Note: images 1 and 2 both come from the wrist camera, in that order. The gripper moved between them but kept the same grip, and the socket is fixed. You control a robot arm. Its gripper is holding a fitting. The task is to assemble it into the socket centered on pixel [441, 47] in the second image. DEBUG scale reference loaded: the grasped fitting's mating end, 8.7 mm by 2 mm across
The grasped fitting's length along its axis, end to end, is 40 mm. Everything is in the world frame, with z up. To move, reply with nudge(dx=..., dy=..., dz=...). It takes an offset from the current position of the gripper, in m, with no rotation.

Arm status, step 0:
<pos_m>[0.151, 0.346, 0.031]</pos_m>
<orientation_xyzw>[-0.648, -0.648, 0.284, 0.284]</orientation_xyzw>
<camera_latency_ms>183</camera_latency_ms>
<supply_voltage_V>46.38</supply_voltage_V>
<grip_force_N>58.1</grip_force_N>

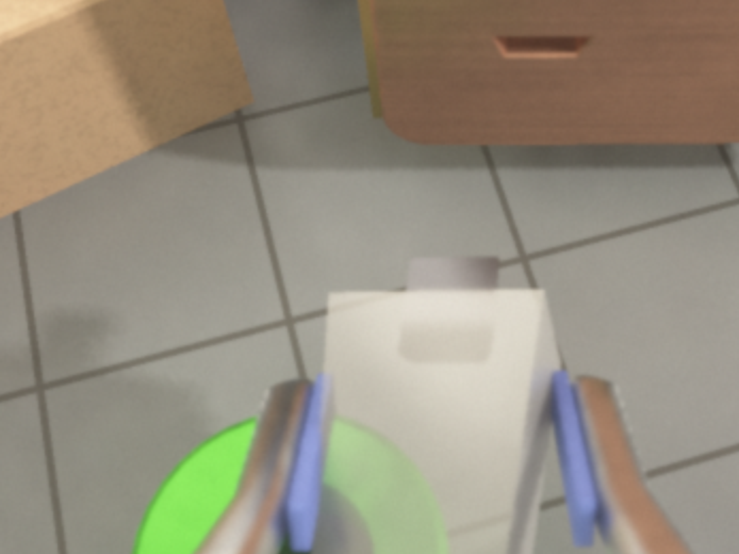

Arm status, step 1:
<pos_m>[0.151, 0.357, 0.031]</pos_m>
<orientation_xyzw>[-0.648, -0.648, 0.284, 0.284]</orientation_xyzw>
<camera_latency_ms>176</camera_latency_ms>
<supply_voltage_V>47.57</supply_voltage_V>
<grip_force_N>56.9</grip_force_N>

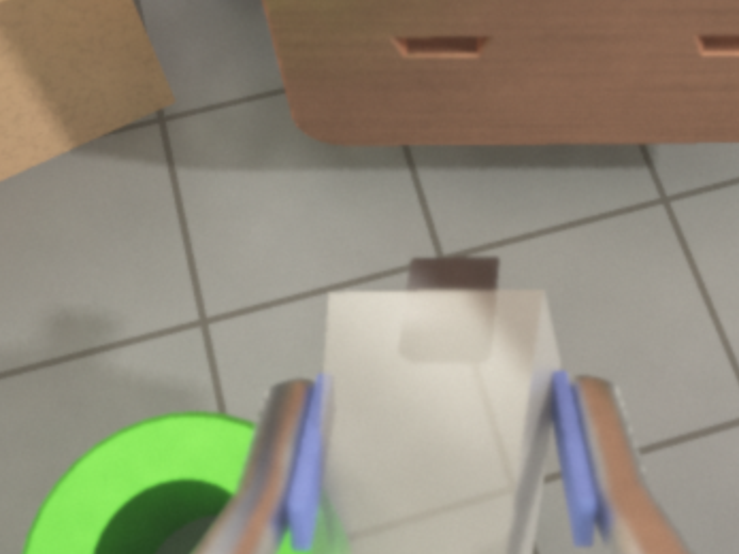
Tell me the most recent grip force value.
56.9 N

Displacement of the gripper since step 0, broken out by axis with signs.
[0.000, 0.011, 0.000]

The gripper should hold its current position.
nudge(dx=0.000, dy=0.000, dz=0.000)
